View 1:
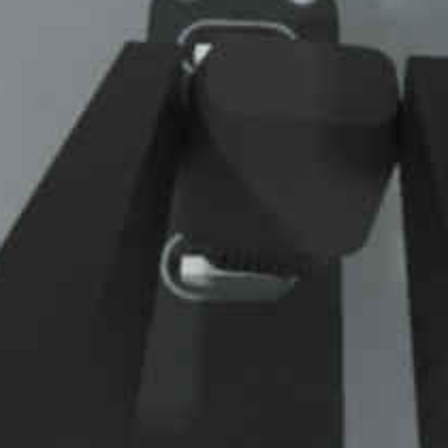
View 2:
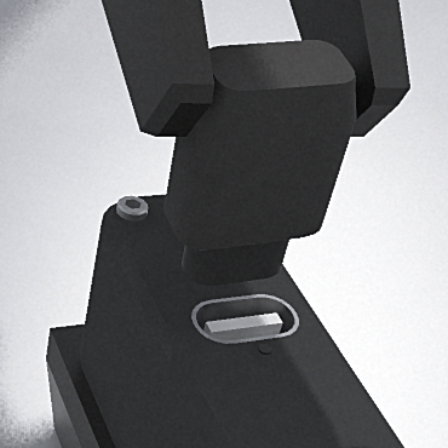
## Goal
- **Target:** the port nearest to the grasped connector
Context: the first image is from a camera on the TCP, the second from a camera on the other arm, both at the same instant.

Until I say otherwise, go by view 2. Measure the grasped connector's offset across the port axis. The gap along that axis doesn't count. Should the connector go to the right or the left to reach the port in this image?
The right

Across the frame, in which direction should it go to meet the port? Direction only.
right

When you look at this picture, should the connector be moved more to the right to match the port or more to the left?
right

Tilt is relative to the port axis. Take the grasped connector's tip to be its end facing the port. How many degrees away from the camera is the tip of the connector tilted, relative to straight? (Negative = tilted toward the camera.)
5.6°

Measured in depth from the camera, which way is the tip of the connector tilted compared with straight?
Away from the camera

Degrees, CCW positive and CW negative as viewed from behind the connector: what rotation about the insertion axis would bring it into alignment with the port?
1.8°

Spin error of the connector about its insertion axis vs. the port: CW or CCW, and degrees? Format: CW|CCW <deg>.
CW 1.8
